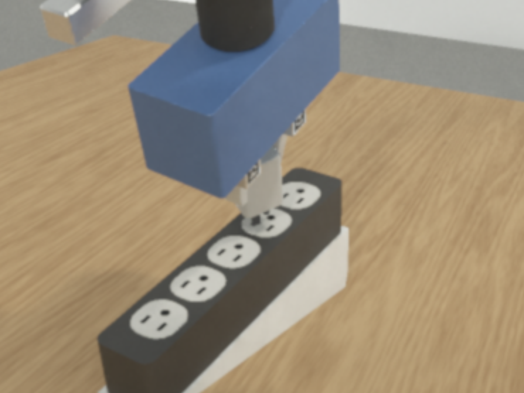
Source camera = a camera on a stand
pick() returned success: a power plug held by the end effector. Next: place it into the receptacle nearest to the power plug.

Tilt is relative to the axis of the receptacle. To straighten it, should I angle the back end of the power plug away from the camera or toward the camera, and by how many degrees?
Away from the camera, 12 degrees

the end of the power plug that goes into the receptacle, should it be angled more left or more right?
left

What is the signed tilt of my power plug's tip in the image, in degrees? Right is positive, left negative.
2°

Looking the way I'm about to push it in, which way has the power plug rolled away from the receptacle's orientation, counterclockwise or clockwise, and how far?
Clockwise, 29°.

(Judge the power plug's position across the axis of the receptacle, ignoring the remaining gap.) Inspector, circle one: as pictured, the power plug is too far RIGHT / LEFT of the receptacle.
Left
